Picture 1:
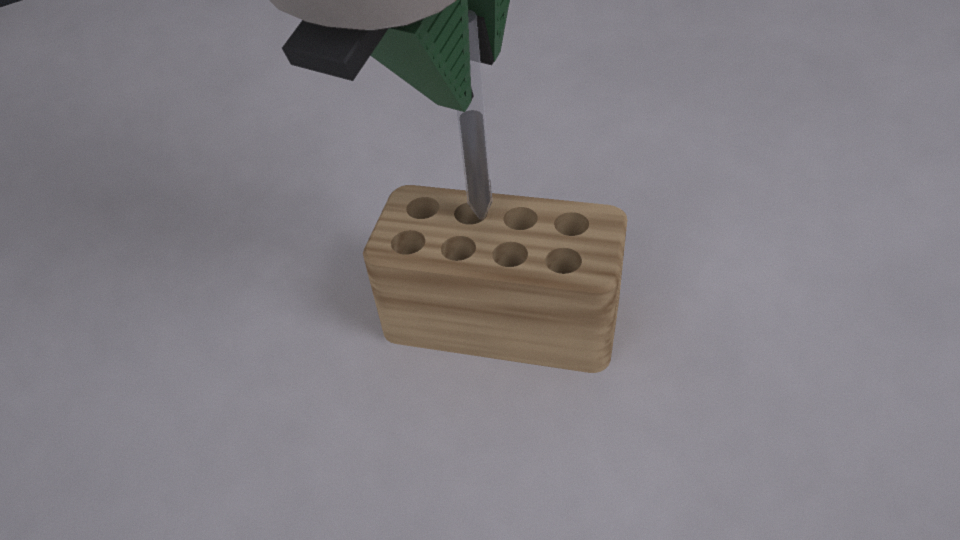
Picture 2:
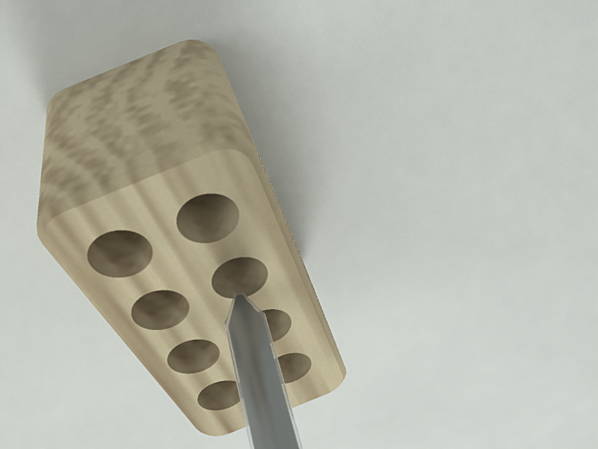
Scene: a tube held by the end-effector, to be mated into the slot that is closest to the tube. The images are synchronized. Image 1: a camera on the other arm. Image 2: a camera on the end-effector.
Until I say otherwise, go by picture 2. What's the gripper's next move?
Shift the tube 4.7 mm towards the camera. Then guide it straight in.
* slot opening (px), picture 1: (470, 213)
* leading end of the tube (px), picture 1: (481, 217)
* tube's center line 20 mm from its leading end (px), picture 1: (477, 173)
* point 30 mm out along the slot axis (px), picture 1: (463, 144)
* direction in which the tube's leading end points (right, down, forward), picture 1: [0.08, 0.68, 0.73]
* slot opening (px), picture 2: (239, 278)
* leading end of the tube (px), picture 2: (238, 295)
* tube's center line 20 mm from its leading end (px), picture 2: (257, 369)
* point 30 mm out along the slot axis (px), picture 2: (272, 397)
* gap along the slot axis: 0.2 mm
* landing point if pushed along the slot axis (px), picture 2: (238, 294)
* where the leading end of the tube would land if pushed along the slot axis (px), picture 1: (481, 217)
